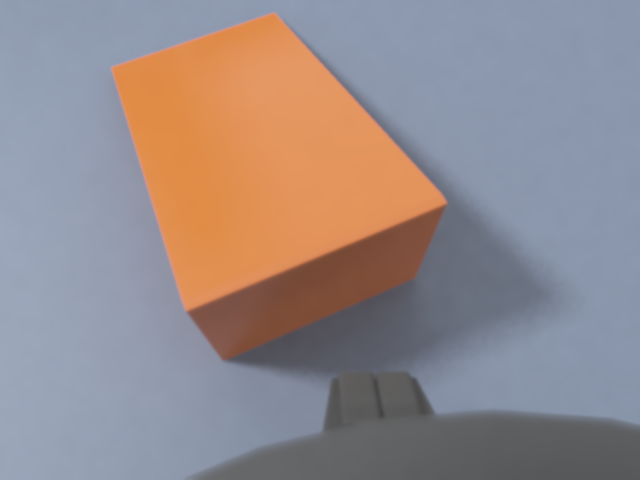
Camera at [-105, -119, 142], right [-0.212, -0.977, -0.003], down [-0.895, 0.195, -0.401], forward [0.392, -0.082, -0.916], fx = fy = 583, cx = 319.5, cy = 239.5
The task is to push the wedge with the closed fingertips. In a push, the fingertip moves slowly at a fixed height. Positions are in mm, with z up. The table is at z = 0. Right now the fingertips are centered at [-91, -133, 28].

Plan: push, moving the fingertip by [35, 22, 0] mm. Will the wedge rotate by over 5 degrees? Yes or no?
Yes

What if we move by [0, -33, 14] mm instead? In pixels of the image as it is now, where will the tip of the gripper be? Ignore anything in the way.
[565, 345]

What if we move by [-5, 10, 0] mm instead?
[326, 439]
